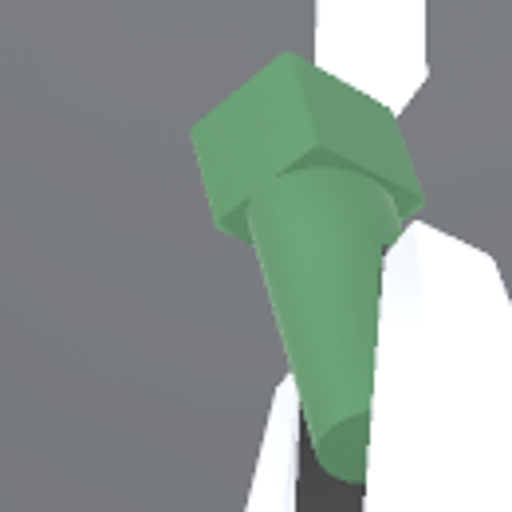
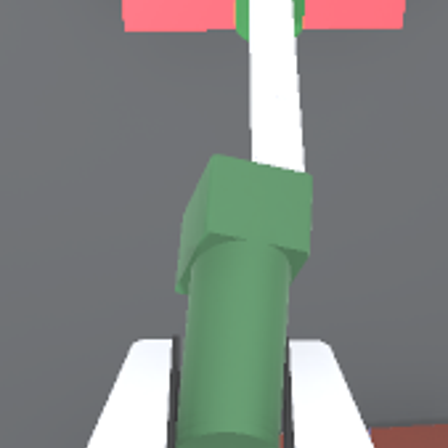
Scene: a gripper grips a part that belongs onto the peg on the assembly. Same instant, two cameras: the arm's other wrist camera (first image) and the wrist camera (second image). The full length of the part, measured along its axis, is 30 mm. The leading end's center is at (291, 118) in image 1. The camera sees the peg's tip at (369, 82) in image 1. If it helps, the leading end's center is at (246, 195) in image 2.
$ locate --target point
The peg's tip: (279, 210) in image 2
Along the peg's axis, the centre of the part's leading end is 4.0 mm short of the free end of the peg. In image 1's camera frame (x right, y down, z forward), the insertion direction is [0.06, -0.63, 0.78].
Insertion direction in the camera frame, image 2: [0.06, -0.63, 0.78]

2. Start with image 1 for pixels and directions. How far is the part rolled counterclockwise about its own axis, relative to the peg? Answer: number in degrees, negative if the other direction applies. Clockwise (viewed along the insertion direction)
-16.4

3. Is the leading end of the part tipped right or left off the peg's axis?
Left

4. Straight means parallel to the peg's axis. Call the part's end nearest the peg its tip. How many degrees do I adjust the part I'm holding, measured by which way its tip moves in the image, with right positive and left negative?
16.3°

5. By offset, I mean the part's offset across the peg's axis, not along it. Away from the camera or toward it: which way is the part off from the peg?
away

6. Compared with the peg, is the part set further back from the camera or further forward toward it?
Further back
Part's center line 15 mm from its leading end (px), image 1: (339, 269)
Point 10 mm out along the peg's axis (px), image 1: (368, 158)
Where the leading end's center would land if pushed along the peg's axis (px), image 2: (245, 174)

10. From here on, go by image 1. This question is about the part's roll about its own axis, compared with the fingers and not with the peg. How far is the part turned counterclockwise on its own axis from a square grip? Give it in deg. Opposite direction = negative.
-15.6
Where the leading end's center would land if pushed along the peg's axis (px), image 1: (293, 89)
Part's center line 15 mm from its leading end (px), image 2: (236, 318)

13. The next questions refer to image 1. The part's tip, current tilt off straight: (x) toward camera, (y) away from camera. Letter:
x

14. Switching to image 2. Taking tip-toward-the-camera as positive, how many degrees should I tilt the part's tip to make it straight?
-20.8 degrees
